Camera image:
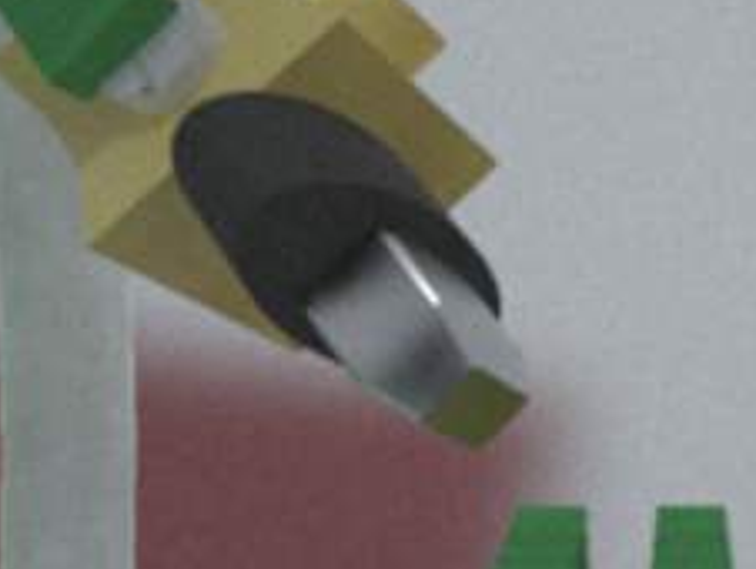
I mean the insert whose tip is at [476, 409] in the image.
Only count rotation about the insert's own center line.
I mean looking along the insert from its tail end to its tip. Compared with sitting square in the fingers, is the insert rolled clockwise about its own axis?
no
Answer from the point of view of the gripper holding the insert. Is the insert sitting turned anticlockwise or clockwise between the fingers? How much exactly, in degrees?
anticlockwise, 6 degrees
